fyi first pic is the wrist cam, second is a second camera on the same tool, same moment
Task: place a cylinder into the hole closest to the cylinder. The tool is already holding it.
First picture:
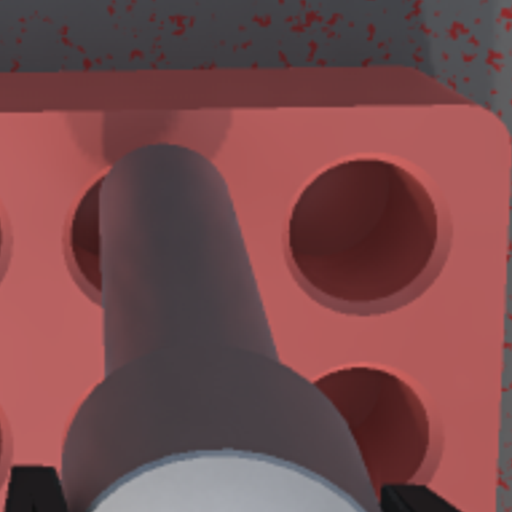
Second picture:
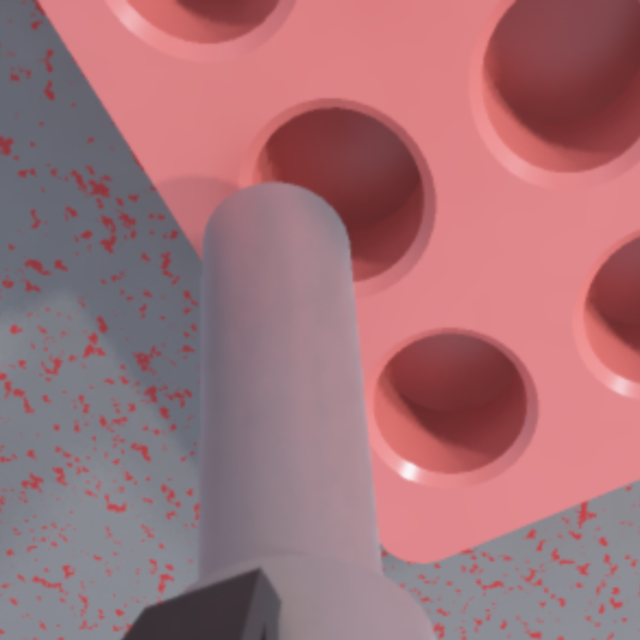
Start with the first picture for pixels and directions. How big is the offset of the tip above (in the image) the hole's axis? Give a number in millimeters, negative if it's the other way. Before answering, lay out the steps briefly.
Tip at [164, 205], hole at [147, 238]
Gap along the axis ≈ 9.8 mm
Pushed straight in, it lands at [152, 187]
Its miss has a component of 50.8 px toward the top of the picture
Scale that way ≈ 5.08 px/mm
Offset = 50.8 / 5.08 = 10.0 mm
Answer: 10.0

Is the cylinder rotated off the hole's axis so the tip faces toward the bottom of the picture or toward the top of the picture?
Up

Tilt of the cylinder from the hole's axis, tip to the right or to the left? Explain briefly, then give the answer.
Tip at [164, 205]
50 mm back along its center line: [185, 333]
If it were straight, that would be at [247, 325]
The difference has a component of 60.2 px to the left
At about 6.89 px/mm, that's 60.2 / 6.89 = 8.7 mm
Its rear end leans asin(8.7 / 50) = 10° that way, so its tip points to the right
Answer: Right

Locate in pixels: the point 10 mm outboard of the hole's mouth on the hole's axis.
[159, 258]

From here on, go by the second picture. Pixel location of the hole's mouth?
[337, 204]

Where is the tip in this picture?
[276, 252]

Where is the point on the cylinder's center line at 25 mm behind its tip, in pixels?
[280, 347]

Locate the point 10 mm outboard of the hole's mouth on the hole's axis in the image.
[333, 229]

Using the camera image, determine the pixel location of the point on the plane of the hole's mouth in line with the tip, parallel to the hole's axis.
[282, 226]

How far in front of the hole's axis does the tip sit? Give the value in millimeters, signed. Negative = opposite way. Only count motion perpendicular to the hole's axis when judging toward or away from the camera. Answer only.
-5.9

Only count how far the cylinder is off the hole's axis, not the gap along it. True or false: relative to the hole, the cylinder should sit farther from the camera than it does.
False

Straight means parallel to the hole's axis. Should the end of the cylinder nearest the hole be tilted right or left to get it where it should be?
right

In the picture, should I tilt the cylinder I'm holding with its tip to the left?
No
